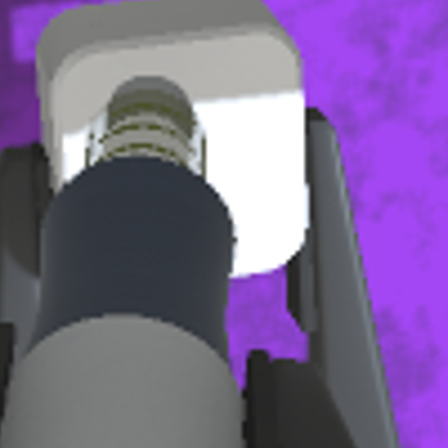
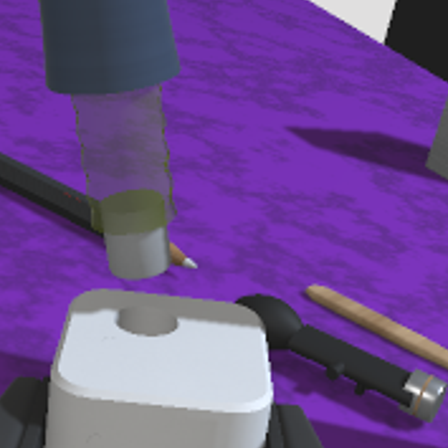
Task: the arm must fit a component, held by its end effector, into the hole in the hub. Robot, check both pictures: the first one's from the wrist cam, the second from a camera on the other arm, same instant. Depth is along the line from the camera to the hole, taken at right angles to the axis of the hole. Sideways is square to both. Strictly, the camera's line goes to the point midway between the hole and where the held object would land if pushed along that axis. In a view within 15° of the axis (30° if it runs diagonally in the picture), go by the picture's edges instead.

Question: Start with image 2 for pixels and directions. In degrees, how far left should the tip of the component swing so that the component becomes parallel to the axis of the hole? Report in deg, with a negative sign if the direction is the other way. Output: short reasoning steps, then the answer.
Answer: Tip at (140, 266)
30 mm back along its center line: (116, 98)
If it were straight, that would be at (159, 97)
The difference has a component of 42.1 px left
At about 6.2 px/mm, that's 42.1 / 6.2 = 6.8 mm
Its rear end leans asin(6.8 / 30) = 13° that way, so its tip points right
Answer: 13
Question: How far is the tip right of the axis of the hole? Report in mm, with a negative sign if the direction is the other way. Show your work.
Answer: Tip at (140, 266), hole at (145, 320)
Gap along the axis ≈ 7.7 mm
Pushed straight in, it lands at (136, 306)
Its miss has a component of 11.1 px left
Scale that way ≈ 5.79 px/mm
Offset = 11.1 / 5.79 = 1.9 mm
Answer: -1.9
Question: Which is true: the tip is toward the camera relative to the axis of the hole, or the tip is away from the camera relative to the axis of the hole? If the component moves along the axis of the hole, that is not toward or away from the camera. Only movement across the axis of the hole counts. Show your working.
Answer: Image 2: tip at (140, 266), hole at (145, 320)
Image 1: tip at (149, 111), hole at (155, 124)
Let g be the gap along the axis, d the offset away from image 2's camera, and s the offset to the right in image 2
s ≈ -1.9 mm
In image 2 it looks 9.3 mm out along the axis: 0.9 g + 0.44 d = 9.3
In image 1 it looks -1.9 mm out along the axis: 0.43 g - 0.84 d + 0.32 s = -1.9
Solving: g = 7.7 mm, d = 5.5 mm
Answer: Away
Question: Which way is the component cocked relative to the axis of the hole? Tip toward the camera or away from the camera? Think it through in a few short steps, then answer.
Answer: If it were straight, the component would be seen about 67° from end-on
It's seen about 65° from end-on
Its rear end leans 67 - 65 = 2° toward the camera, so its tip points away from the camera
Answer: Away
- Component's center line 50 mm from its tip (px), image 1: (132, 321)
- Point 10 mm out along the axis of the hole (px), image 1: (170, 154)
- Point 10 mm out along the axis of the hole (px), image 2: (152, 267)
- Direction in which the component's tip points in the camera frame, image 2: [0.10, 0.92, 0.38]
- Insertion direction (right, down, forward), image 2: [-0.13, 0.93, 0.34]
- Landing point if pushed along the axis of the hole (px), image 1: (138, 89)
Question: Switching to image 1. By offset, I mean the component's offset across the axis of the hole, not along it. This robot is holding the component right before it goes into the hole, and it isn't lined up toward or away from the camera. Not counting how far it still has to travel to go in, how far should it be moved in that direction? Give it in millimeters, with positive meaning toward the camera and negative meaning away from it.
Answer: -5.7 mm
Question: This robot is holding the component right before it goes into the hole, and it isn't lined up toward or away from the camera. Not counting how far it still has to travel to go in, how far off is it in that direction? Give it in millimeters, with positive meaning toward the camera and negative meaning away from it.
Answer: +5.7 mm
